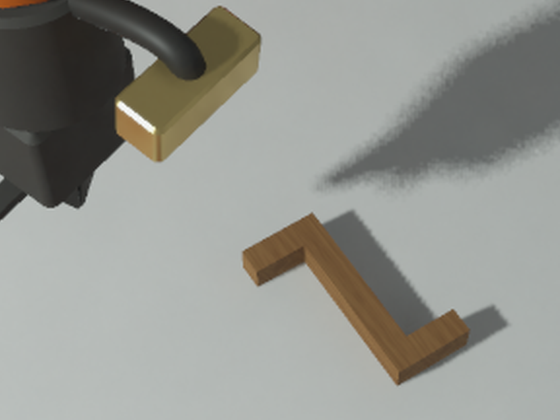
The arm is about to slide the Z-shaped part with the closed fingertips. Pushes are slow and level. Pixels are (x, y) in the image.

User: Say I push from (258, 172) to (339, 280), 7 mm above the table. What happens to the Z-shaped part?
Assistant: It slides along with almost no turn.
